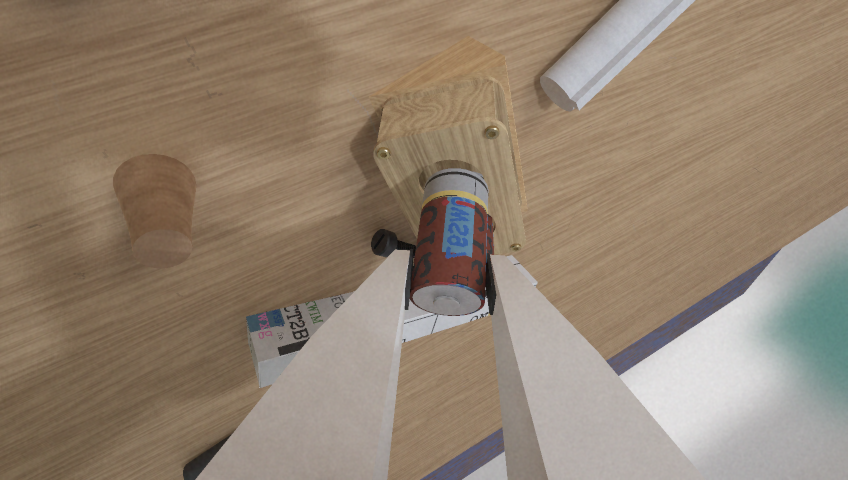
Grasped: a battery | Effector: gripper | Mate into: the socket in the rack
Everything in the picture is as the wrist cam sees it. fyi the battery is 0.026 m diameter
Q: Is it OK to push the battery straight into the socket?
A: No. Swing the battery's back end 3° to the right, pivoting on its leading end. Move the battery 0.002 m to the left and 0.006 m further from the camera. Then guide it straight in.
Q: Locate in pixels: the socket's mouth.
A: (451, 183)
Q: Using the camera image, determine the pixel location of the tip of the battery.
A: (456, 189)
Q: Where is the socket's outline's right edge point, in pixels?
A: (484, 184)
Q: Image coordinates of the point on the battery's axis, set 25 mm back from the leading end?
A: (451, 240)
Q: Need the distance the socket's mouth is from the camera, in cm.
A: 17.8 cm
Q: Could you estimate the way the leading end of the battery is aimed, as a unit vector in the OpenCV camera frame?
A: [0.11, -0.83, 0.55]
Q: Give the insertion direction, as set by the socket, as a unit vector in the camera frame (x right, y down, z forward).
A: [0.06, -0.82, 0.57]
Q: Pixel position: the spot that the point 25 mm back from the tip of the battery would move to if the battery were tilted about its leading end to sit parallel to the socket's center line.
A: (455, 239)
